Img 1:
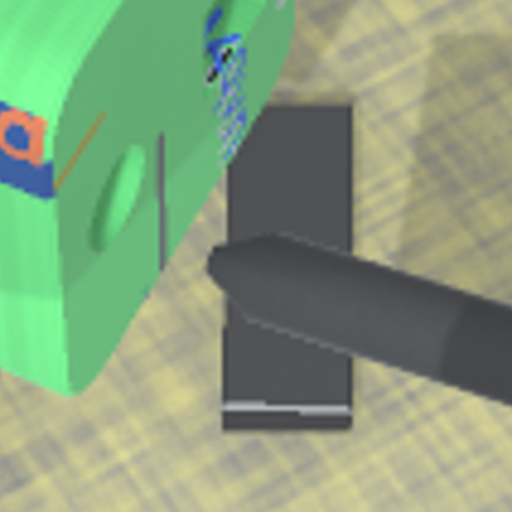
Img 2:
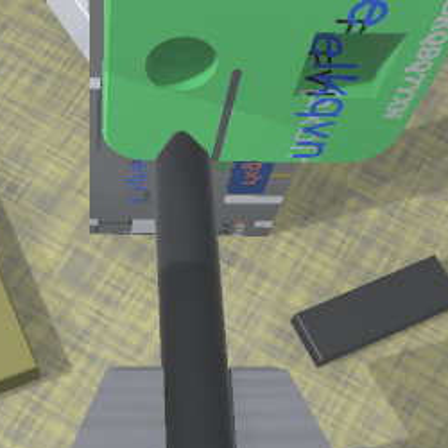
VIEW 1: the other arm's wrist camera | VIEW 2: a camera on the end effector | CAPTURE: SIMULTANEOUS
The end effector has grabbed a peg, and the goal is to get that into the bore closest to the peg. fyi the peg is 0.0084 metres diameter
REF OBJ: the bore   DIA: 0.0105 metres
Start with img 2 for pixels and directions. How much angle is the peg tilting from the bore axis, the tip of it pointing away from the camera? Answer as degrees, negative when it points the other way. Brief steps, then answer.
If it were straight, the peg would be seen about 53° from end-on
It's seen about 47° from end-on
Its tail end leans 53 - 47 = 6° toward the camera, so its tip points away from the camera
Final answer: 6

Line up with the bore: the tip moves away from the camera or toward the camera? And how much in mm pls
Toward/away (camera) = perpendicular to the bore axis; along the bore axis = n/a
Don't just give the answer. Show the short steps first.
Img 2: tip at (180,138), bore at (181,65)
Img 1: tip at (213,259), bore at (117,198)
Let g be the gap along the axis, d the offset away from img 2's camera, and s the offset to the right in img 2
s ≈ -0.3 mm
In img 2 it looks 9.6 mm out along the axis: 0.75 g + 0.67 d = 9.6
In img 1 it looks 10.0 mm out along the axis: 0.96 g + 0.26 d + 0.12 s = 10.0
Solving: g = 9.4 mm, d = 3.8 mm
Final answer: 3.8 mm toward

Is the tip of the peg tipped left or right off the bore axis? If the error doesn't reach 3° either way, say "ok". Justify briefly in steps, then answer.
Tip at (180,138)
30 mm back along its center line: (191,316)
If it were straight, that would be at (184,328)
The difference has a component of 6.9 px right
At about 7.61 px/mm, that's 6.9 / 7.61 = 0.9 mm
Its tail end leans asin(0.9 / 30) = 2° that way, so its tip points left
Final answer: ok

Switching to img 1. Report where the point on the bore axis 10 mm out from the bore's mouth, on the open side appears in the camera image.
(217,239)

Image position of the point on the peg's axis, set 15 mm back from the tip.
(365,308)

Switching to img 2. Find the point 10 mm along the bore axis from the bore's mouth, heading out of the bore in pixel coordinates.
(182,123)

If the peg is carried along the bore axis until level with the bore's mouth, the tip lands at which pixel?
(179,84)

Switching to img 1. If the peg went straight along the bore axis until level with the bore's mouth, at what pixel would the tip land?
(119,221)

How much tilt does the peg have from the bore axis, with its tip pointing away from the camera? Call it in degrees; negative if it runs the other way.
5

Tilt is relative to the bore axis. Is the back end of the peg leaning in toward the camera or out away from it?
toward

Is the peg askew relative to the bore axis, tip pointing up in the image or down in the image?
Down

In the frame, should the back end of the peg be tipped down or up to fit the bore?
down
